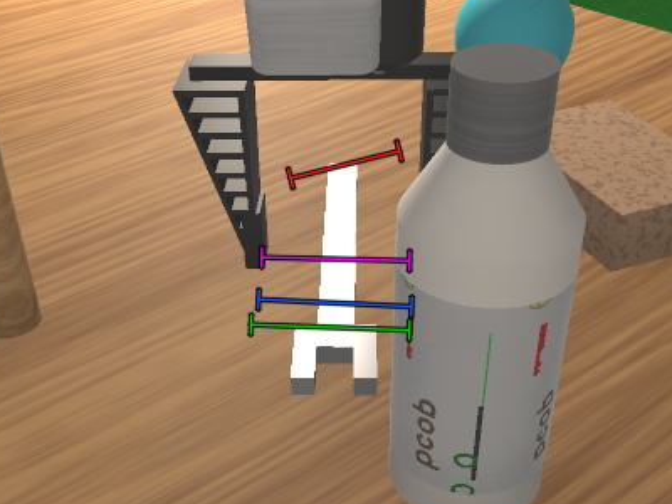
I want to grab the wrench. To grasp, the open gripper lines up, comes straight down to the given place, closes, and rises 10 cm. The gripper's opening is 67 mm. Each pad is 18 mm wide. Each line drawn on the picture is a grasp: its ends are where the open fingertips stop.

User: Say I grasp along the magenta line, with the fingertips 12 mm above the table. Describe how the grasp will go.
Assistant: The fingers miss it, and close on air.
